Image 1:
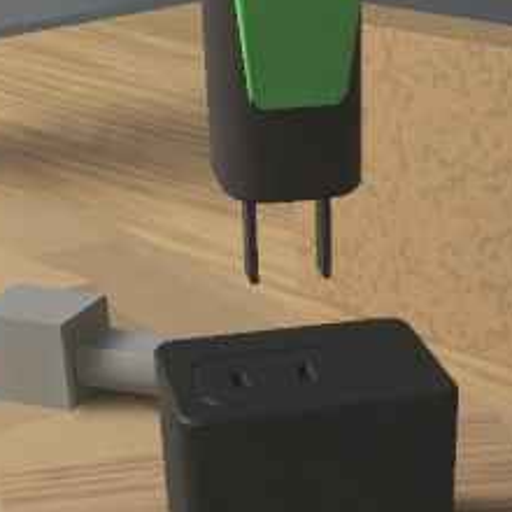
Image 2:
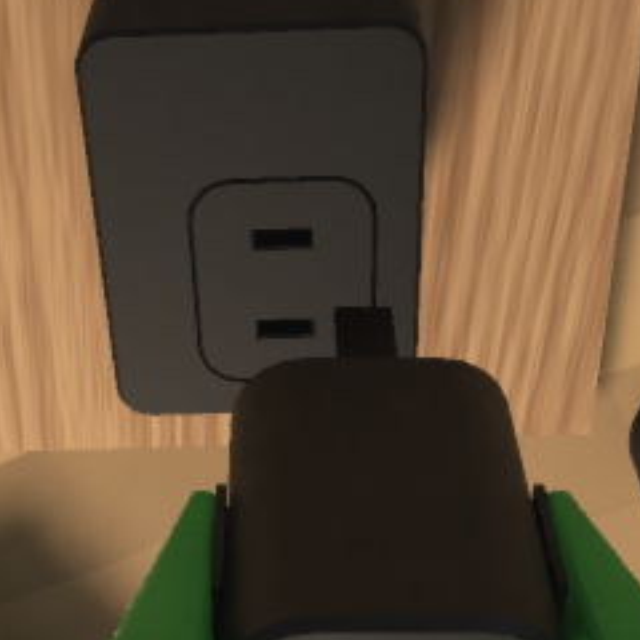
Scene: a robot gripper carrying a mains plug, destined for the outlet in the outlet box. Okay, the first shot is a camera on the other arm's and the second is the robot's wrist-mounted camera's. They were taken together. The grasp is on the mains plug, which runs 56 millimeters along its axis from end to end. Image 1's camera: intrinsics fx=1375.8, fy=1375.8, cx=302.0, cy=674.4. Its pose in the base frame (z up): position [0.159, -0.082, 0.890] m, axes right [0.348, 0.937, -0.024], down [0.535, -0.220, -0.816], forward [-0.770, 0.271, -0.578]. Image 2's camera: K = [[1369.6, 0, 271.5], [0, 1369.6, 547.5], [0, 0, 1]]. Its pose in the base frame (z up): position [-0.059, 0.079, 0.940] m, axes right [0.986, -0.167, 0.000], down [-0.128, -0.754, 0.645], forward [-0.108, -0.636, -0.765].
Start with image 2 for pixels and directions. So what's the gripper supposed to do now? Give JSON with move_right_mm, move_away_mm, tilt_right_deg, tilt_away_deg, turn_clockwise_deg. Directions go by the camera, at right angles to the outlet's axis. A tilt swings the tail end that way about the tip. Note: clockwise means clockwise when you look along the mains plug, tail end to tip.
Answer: {"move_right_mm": -8.5, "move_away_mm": 1.7, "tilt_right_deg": 0, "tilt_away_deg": 0, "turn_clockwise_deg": -2}
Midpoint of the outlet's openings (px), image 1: (271, 374)
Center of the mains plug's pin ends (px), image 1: (288, 276)
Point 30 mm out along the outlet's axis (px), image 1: (265, 213)
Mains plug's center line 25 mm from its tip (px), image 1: (283, 126)
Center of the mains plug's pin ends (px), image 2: (360, 360)
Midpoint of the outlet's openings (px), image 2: (284, 284)
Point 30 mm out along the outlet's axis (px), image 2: (286, 421)
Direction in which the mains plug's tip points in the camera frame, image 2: [0.00, -0.64, 0.76]
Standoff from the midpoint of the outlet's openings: 21.3 mm
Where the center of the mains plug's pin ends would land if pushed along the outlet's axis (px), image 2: (351, 268)
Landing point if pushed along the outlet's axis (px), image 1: (291, 391)
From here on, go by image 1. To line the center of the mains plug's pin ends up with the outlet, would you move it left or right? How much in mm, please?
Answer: Left, 3.6 mm
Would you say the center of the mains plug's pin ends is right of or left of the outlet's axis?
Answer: Right
